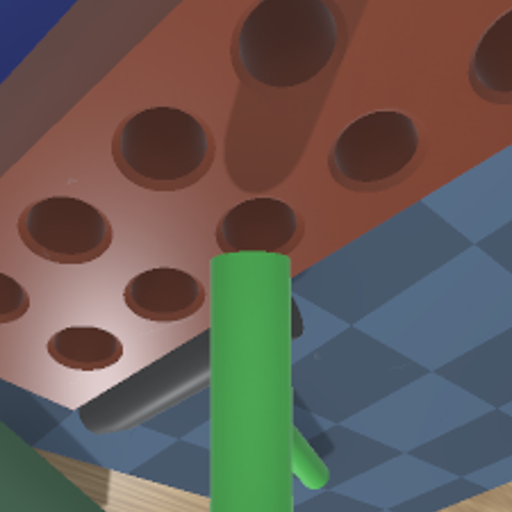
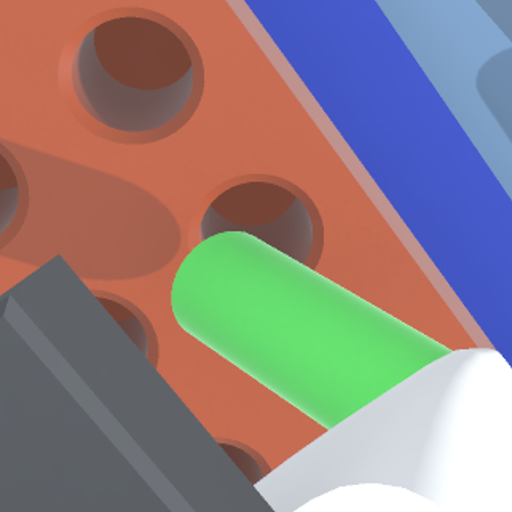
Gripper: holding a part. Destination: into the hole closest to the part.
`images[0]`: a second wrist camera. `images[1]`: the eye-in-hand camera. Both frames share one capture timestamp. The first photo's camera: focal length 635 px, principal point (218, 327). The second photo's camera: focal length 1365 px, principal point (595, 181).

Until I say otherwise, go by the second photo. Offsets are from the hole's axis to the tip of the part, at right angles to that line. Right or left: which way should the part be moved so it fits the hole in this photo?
right
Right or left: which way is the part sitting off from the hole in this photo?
left
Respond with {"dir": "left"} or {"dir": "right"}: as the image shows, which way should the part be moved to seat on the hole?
{"dir": "right"}
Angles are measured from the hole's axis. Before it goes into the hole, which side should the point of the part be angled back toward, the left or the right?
It should be angled back toward the right.
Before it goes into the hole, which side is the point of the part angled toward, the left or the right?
It's angled toward the left.
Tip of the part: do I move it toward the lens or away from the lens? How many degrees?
Away from the lens, 9.2°
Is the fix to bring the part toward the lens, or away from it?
Toward the lens, 2.5 mm.
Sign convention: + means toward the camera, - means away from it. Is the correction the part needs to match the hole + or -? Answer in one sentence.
The correction is +.
